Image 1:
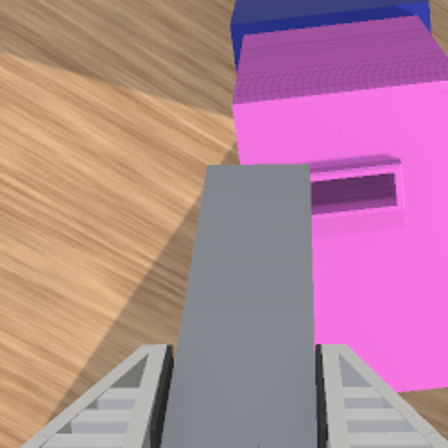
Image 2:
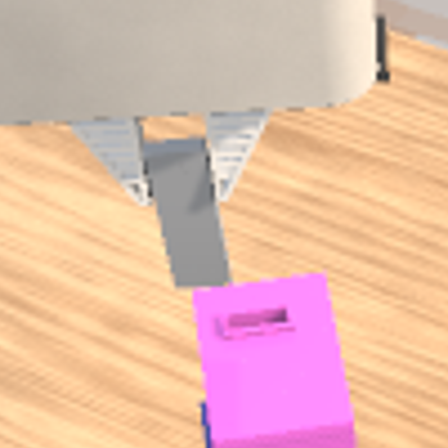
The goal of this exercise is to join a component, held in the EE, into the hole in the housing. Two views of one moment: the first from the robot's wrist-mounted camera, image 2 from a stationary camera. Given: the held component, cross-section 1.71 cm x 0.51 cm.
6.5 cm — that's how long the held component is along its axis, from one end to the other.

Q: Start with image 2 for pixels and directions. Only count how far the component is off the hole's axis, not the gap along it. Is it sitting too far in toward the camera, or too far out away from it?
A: Too far out away from it
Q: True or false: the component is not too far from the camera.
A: False
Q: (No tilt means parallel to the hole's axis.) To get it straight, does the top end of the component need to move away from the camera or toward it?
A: Away
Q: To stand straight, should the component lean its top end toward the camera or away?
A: away
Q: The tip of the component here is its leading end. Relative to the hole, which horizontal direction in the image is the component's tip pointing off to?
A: Right
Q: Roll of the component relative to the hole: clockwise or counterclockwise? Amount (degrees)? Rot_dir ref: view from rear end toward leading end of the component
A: clockwise, 5°
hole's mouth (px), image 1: (344, 194)
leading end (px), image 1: (259, 176)
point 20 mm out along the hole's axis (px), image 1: (353, 246)
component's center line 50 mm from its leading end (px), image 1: (242, 417)
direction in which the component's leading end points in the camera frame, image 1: [0.01, -0.46, 0.89]
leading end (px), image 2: (203, 280)
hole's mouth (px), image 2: (256, 318)
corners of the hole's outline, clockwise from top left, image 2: (225, 315), (286, 306), (288, 321), (227, 330)
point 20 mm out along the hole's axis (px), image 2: (250, 270)
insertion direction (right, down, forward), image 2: [0.04, 0.69, 0.72]
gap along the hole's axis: 9.5 mm
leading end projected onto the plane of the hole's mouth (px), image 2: (206, 303)
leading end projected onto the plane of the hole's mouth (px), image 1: (260, 155)
